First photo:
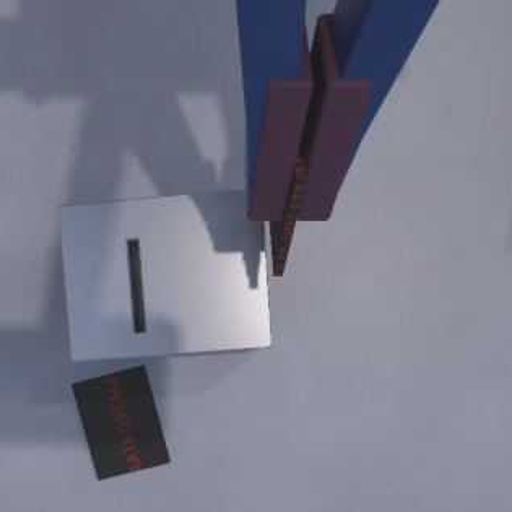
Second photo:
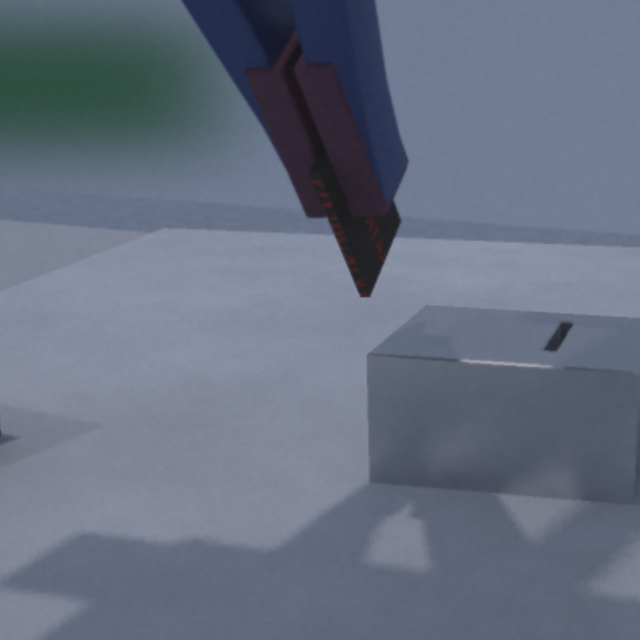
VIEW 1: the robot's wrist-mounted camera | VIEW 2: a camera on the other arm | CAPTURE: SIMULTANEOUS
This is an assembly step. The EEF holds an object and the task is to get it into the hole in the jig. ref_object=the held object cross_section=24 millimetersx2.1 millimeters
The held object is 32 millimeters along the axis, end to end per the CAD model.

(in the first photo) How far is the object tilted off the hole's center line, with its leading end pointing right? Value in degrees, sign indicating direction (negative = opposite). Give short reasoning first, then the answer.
Leading end at [274, 235]
10 mm back along its center line: [280, 207]
If it were straight, that would be at [276, 229]
The difference has a component of 3.6 px right
At about 4.52 px/mm, that's 3.6 / 4.52 = 0.8 mm
Its rear end leans asin(0.8 / 10) = 5° that way, so its leading end points left
Answer: -5

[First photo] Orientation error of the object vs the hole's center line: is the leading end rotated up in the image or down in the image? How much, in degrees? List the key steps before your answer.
Leading end at [274, 235]
10 mm back along its center line: [280, 207]
If it were straight, that would be at [276, 229]
The difference has a component of 23.3 px up in the image
At about 4.55 px/mm, that's 23.3 / 4.55 = 5.1 mm
Its rear end leans asin(5.1 / 10) = 31° that way, so its leading end points down in the image
Answer: down, 31 degrees

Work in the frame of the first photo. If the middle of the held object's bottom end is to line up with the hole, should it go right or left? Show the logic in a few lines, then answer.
Leading end at [274, 235], hole at [136, 286]
Gap along the axis ≈ 16.4 mm
Pushed straight in, it lands at [271, 243]
Its miss has a component of 134.8 px right
Scale that way ≈ 3.75 px/mm
Offset = 134.8 / 3.75 = 35.9 mm
Answer: left

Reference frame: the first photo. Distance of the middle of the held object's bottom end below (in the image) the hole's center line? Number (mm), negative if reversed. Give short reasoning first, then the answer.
Leading end at [274, 235], hole at [136, 286]
Gap along the axis ≈ 16.4 mm
Pushed straight in, it lands at [271, 243]
Its miss has a component of 41.2 px up in the image
Scale that way ≈ 3.79 px/mm
Offset = 41.2 / 3.79 = 10.9 mm
Answer: -10.9

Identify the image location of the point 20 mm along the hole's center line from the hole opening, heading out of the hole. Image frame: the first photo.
[122, 281]

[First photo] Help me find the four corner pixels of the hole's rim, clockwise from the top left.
[127, 240], [137, 239], [145, 331], [134, 332]

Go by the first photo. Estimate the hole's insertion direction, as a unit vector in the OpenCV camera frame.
[0.09, -0.08, 0.99]

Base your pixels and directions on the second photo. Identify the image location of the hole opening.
[558, 334]

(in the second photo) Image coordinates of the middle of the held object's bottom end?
[381, 258]

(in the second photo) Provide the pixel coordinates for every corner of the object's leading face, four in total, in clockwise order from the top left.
[392, 222], [401, 221], [370, 298], [360, 298]

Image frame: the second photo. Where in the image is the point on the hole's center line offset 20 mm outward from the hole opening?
[560, 243]

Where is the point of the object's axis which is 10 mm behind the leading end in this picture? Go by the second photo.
[367, 222]

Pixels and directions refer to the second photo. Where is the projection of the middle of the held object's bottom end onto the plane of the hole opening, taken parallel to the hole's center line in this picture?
[383, 333]
